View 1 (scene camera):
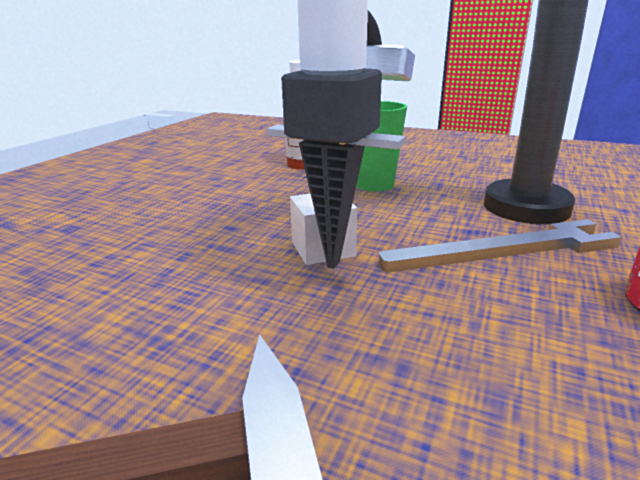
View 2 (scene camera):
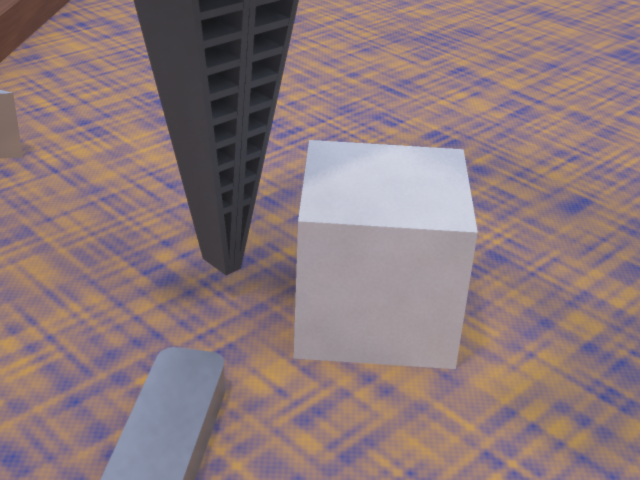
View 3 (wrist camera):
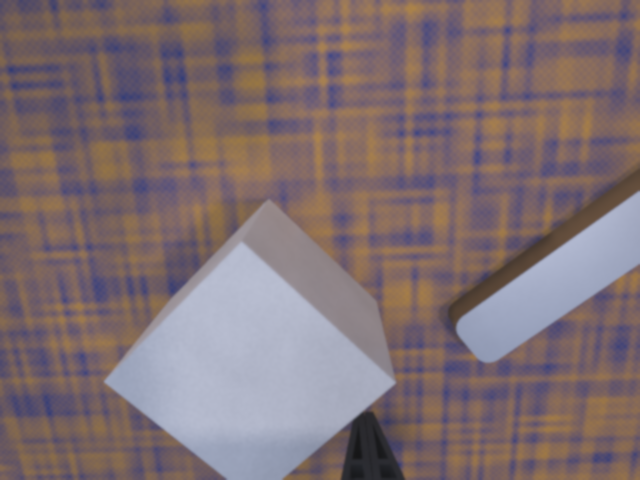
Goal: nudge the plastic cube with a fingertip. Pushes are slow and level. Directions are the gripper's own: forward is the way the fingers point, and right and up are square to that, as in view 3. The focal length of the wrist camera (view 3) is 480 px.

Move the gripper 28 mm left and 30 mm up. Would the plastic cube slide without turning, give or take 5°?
No
